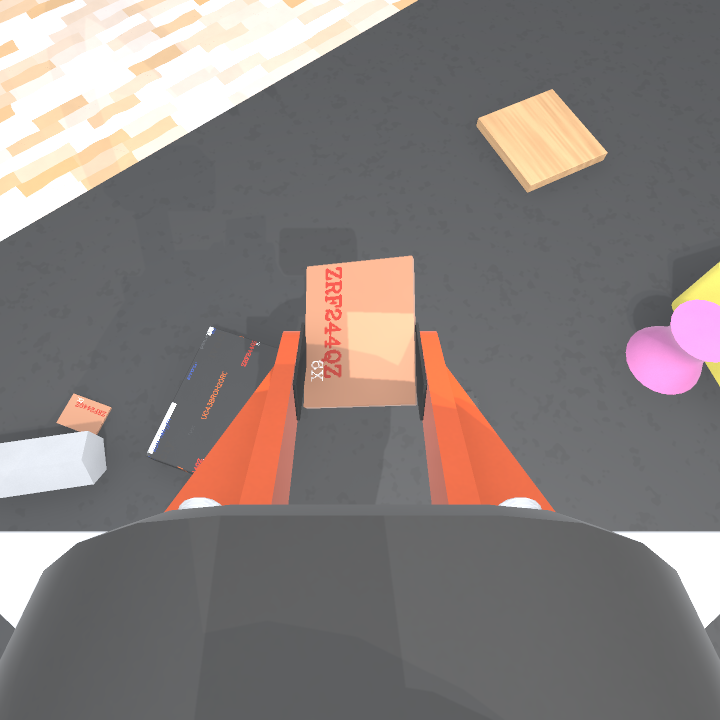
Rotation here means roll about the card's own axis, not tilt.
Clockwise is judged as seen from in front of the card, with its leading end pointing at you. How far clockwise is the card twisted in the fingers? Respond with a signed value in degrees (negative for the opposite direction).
15
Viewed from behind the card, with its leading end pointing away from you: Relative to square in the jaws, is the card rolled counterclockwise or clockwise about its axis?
counterclockwise
